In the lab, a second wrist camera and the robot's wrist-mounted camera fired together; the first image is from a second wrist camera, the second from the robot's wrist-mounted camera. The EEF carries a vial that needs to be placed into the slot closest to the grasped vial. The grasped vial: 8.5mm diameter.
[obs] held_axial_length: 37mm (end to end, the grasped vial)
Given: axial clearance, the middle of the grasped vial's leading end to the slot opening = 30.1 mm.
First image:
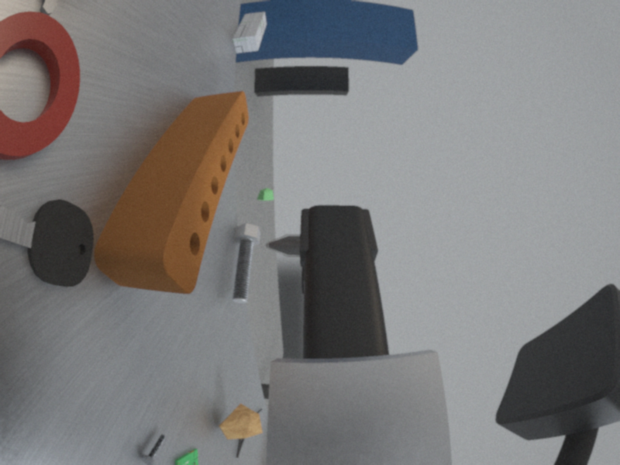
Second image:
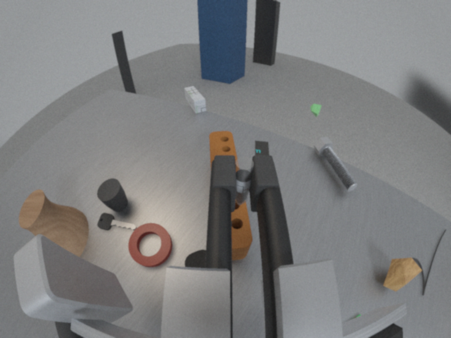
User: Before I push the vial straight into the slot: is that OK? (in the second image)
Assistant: Yes. It's lined up and straight, so slide it straight in.
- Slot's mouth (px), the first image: (195, 243)
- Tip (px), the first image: (266, 245)
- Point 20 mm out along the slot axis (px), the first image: (241, 244)
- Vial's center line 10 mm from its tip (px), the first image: (293, 245)
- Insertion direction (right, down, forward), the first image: [-1.00, 0.00, 0.00]
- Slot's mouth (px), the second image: (237, 223)
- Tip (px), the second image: (239, 203)
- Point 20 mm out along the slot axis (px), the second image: (238, 211)
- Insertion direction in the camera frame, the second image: [0.00, 0.67, 0.74]
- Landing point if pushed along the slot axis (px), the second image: (237, 223)
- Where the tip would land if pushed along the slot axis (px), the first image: (195, 244)
